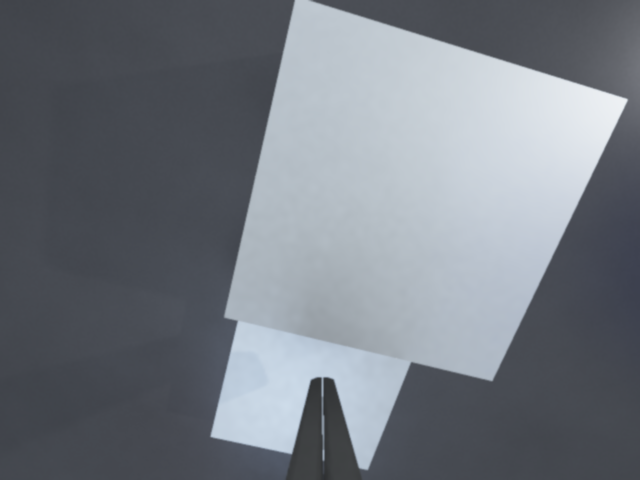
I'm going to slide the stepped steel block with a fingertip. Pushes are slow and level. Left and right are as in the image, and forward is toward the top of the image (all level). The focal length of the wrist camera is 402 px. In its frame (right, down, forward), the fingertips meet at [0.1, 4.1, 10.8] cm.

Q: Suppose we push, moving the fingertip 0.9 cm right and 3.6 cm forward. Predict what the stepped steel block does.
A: It slides along with almost no turn.

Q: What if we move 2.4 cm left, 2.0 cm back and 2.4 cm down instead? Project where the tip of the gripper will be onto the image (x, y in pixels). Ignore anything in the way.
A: [251, 393]
